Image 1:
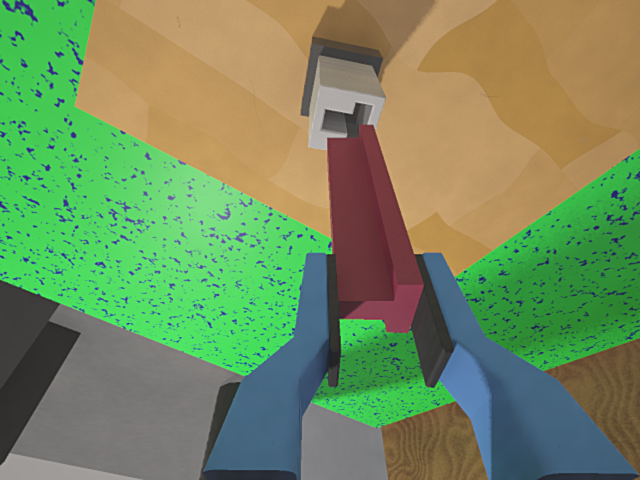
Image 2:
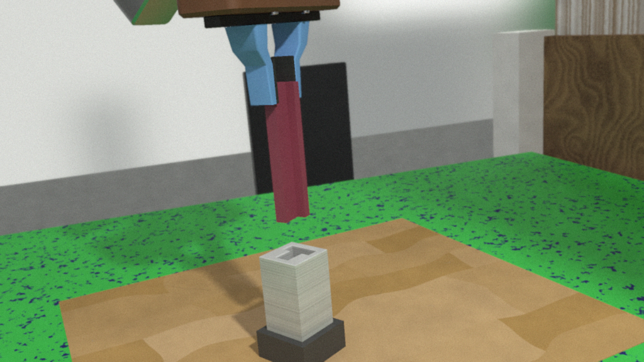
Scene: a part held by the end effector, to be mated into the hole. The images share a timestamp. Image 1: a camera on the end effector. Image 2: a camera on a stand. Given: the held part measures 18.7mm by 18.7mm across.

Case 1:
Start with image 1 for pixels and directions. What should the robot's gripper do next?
Roll the part 11° clockwise, as seen from its rear end. Then slide it straight in.

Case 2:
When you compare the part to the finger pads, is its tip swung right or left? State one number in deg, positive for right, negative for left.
0
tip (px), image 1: (348,145)
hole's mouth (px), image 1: (345,123)
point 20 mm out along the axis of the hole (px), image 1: (348,142)
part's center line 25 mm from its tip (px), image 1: (354,177)
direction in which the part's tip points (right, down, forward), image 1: [0.01, -0.65, 0.76]
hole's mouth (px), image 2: (293,252)
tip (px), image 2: (289,218)
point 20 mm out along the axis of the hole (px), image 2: (290,223)
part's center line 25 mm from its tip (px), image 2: (285,179)
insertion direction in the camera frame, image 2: [0.08, 0.97, 0.24]
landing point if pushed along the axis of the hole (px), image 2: (292,252)
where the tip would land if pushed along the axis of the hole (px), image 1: (345,123)

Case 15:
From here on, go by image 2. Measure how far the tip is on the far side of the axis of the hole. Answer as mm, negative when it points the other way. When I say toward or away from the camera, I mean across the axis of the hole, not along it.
0.2
